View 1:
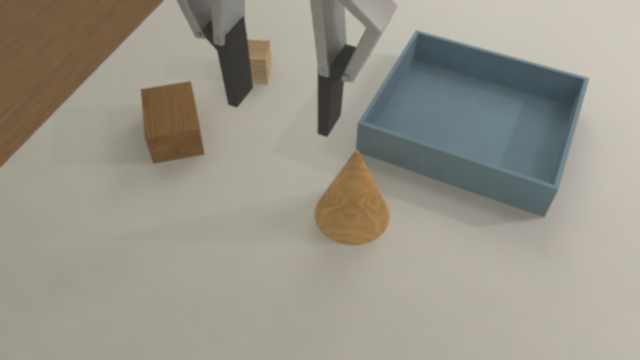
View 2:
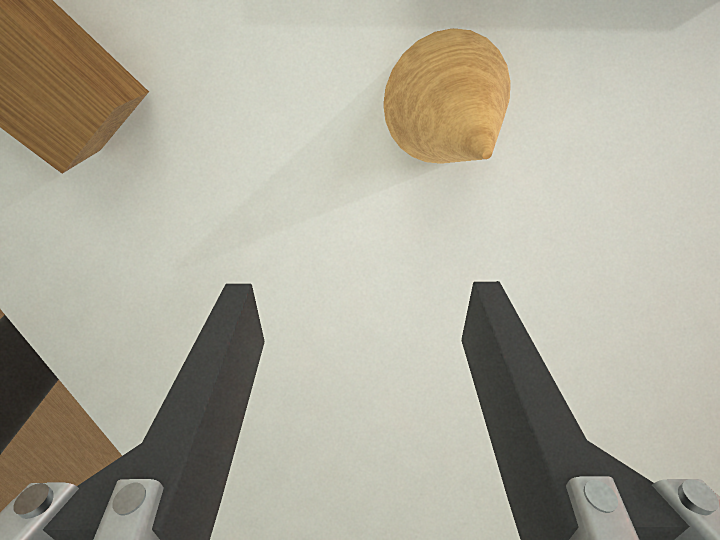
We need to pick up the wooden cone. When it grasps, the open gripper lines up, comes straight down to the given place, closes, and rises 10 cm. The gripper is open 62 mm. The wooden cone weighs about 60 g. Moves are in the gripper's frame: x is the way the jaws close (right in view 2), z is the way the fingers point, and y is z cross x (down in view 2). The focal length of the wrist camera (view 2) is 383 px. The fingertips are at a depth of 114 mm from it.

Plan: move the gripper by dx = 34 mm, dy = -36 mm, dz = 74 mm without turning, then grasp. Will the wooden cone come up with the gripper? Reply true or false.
true

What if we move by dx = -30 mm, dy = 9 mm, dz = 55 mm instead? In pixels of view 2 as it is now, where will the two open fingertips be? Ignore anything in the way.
(219, 243) and (363, 241)

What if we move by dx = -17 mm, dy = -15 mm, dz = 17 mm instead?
(209, 243) and (408, 241)

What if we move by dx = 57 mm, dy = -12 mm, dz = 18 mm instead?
(443, 245) and (640, 244)

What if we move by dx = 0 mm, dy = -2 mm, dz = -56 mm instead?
(189, 520) and (540, 518)
